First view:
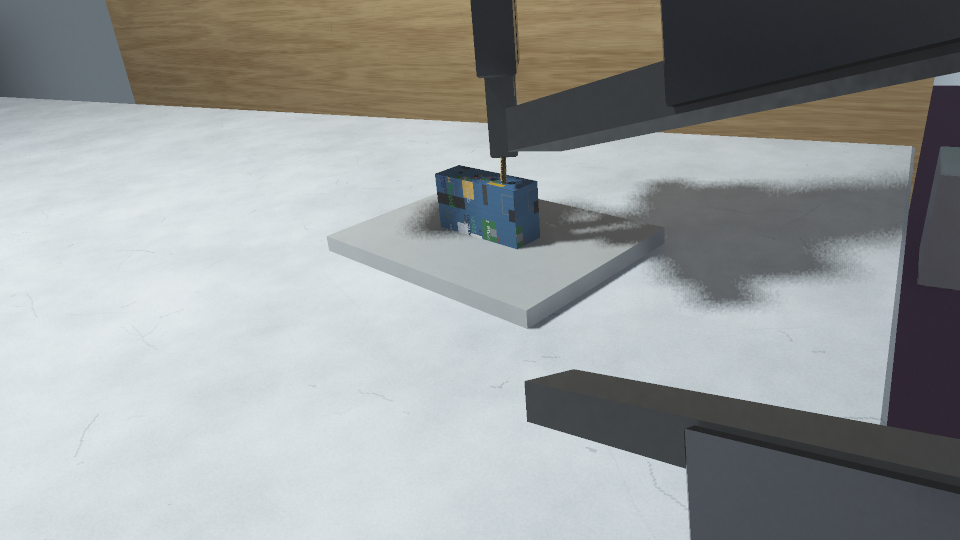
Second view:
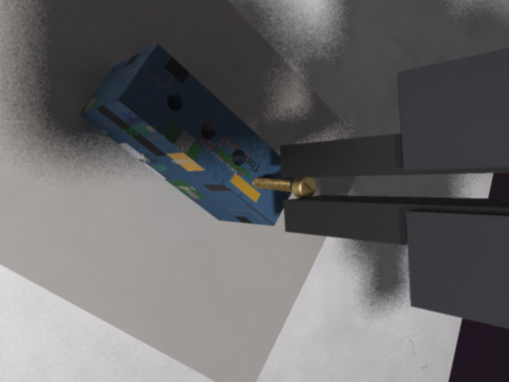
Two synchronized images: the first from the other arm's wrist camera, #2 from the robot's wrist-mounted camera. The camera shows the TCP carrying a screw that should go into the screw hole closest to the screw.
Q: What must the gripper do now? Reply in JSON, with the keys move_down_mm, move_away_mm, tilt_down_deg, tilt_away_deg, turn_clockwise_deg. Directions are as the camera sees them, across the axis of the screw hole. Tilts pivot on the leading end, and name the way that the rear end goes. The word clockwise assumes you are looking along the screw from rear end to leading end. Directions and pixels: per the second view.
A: {"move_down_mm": -0.3, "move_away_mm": 3.9, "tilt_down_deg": -3, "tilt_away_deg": -3, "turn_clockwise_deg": 0}
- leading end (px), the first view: (503, 182)
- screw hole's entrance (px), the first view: (511, 183)
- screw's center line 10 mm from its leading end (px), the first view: (503, 163)
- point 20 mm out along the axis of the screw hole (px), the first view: (508, 143)
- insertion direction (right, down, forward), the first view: [0.08, 0.90, 0.42]
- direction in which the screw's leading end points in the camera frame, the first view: [0.04, 0.87, 0.48]
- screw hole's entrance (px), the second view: (267, 181)
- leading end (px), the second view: (256, 182)
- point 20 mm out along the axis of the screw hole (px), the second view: (314, 181)
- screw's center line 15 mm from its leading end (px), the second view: (293, 186)
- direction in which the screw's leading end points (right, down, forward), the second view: [-0.62, -0.07, 0.78]
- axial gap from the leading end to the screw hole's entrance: 0.3 mm
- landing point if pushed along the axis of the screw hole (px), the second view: (256, 182)
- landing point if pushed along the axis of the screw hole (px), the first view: (503, 183)
